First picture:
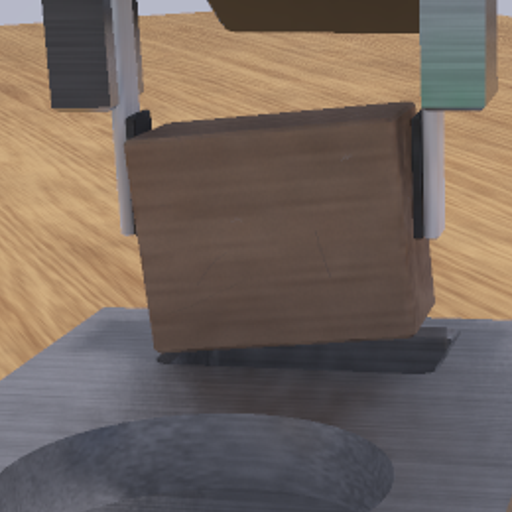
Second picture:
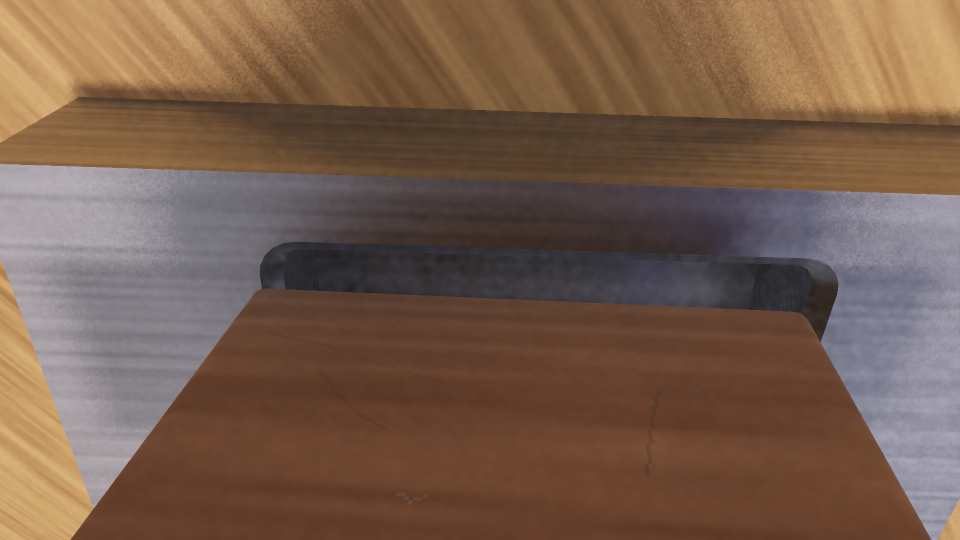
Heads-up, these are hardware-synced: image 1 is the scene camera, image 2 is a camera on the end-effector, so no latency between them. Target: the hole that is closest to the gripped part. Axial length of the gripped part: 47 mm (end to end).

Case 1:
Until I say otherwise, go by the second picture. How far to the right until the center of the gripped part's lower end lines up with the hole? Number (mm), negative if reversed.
3
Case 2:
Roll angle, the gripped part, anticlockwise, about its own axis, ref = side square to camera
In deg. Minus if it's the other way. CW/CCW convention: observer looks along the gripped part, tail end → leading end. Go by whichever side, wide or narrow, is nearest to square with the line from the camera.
3
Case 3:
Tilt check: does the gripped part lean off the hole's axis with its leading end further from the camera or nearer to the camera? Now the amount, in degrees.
Further, 2°
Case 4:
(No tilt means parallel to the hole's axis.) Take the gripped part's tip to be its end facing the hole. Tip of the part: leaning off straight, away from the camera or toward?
Away
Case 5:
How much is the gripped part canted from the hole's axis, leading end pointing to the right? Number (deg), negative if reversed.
5
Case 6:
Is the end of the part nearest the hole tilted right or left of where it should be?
right
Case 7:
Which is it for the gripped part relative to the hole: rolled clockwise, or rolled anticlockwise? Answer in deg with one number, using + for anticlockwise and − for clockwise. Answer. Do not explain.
2
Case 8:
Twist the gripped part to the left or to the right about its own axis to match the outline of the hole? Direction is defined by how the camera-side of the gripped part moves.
Right
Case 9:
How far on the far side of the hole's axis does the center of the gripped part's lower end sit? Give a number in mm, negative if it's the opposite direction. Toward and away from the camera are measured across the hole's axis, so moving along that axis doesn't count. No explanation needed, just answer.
1
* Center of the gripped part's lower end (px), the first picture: (298, 328)
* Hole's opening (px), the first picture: (311, 345)
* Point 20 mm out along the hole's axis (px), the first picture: (307, 259)
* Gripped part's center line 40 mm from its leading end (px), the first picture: (276, 152)
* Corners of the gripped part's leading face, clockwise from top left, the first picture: (156, 353), (195, 320), (433, 304), (412, 338)
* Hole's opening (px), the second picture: (539, 381)
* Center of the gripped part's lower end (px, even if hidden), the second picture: (518, 411)
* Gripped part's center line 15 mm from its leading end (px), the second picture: (510, 512)
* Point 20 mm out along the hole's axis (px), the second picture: (551, 515)
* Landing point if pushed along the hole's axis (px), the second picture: (517, 388)
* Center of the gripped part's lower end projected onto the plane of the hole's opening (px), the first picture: (298, 346)
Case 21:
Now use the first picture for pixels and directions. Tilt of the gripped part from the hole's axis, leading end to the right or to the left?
Right
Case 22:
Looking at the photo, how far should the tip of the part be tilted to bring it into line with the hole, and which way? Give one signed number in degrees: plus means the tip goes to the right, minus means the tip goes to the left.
-4°
